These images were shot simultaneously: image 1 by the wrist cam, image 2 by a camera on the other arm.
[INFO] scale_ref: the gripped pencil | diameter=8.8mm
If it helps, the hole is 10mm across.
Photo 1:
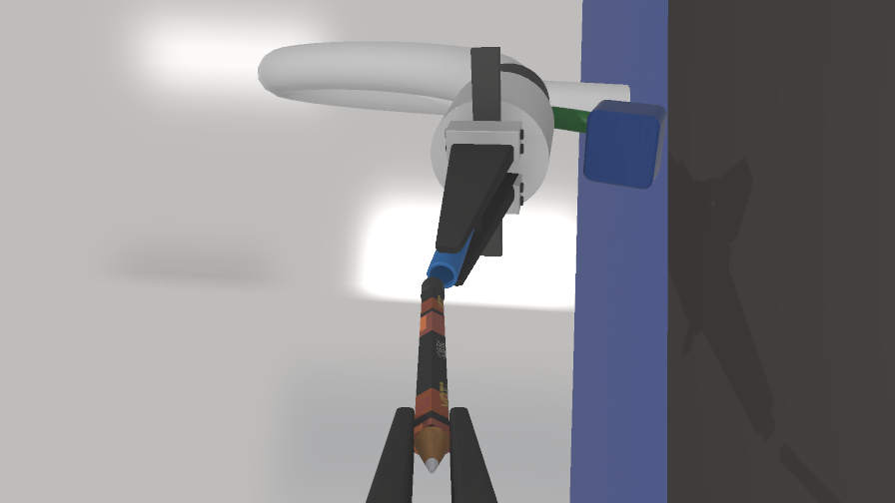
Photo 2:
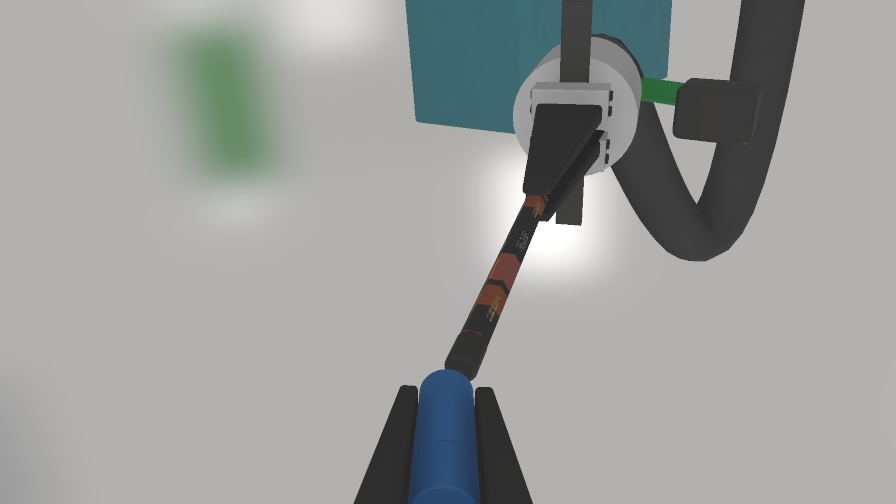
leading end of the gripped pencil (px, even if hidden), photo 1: (432, 287)
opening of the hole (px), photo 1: (441, 276)
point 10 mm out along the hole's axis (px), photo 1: (436, 289)
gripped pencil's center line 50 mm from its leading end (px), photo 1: (432, 334)
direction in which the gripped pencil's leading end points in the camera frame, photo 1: [-0.02, -0.23, 0.97]
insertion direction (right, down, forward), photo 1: [0.19, -0.49, 0.85]
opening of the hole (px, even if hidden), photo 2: (446, 393)
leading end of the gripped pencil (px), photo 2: (459, 370)
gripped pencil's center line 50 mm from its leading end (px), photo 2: (502, 275)
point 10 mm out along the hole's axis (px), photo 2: (446, 374)
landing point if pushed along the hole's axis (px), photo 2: (460, 395)
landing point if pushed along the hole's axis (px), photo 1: (439, 269)

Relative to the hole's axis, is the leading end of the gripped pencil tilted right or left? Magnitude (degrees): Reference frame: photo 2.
left, 16°

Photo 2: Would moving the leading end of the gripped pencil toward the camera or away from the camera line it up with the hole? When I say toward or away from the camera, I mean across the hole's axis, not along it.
toward

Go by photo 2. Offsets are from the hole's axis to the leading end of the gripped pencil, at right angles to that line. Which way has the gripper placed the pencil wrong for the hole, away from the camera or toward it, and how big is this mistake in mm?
Away from the camera, 1 mm.

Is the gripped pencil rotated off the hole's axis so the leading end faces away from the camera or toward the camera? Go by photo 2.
away

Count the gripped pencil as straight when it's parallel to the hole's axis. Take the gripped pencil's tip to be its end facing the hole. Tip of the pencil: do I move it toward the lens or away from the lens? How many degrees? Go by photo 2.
Toward the lens, 13°

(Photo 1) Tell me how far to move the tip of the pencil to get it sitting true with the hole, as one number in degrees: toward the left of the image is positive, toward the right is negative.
-6°

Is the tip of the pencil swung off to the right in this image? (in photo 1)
No.
